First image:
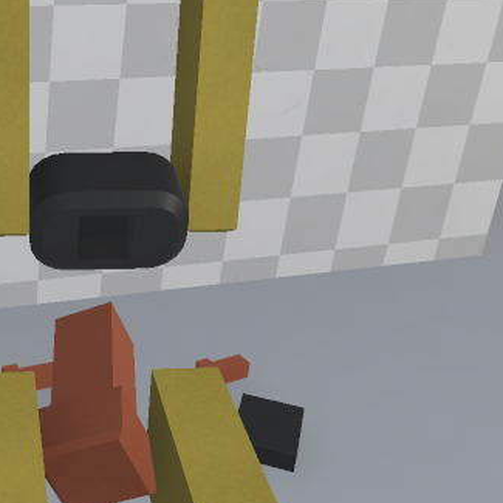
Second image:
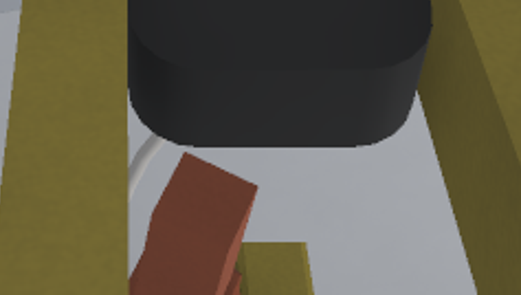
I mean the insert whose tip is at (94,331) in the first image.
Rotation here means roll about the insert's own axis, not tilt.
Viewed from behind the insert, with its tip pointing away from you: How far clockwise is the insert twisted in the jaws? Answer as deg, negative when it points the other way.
-26
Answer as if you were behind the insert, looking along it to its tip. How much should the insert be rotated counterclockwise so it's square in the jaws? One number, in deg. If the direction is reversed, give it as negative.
-26
